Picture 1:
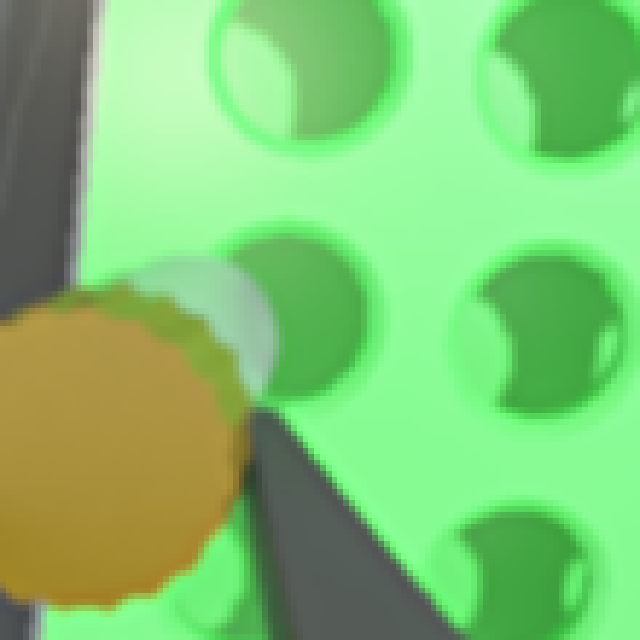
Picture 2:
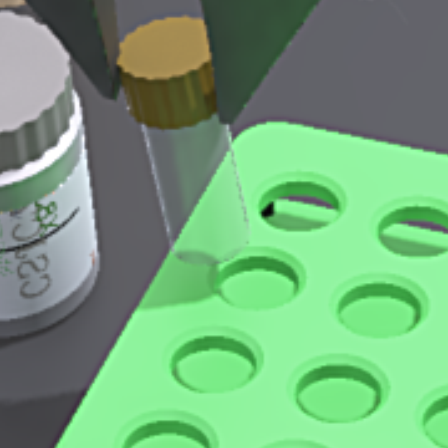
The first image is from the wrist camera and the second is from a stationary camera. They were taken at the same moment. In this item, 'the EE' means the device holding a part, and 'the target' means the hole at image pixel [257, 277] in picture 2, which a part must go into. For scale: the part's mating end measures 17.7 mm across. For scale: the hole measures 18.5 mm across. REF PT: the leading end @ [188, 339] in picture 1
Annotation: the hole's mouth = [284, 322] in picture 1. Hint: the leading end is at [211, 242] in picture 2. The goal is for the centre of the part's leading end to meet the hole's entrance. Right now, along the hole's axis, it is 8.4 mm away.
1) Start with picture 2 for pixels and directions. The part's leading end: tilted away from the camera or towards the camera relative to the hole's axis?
towards

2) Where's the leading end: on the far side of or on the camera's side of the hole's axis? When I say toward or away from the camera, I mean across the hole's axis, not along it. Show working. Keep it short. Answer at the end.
Leading end at [211, 242], hole at [257, 277]
Gap along the axis ≈ 8.4 mm
Pushed straight in, it lands at [212, 271]
Its miss has a component of 7.0 px away from the camera
Scale that way ≈ 2.96 px/mm
Offset = 7.0 / 2.96 = 2.4 mm
Final answer: far side

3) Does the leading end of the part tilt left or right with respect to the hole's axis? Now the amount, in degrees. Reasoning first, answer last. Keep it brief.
Leading end at [211, 242]
50 mm back along its center line: [169, 55]
If it were straight, that would be at [206, 56]
The difference has a component of 36.8 px left
At about 4.82 px/mm, that's 36.8 / 4.82 = 7.6 mm
Its rear end leans asin(7.6 / 50) = 9° that way, so its leading end points right
Final answer: 9° right

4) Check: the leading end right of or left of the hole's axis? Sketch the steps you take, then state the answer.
Leading end at [211, 242], hole at [257, 277]
Gap along the axis ≈ 8.4 mm
Pushed straight in, it lands at [212, 271]
Its miss has a component of 44.5 px left
Scale that way ≈ 4.57 px/mm
Offset = 44.5 / 4.57 = 9.7 mm
Final answer: left
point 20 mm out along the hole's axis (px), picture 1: [298, 354]
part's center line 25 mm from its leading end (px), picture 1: [143, 388]
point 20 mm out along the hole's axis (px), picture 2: [255, 206]
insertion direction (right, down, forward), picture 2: [0.03, 0.75, 0.66]
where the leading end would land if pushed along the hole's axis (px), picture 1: [187, 326]
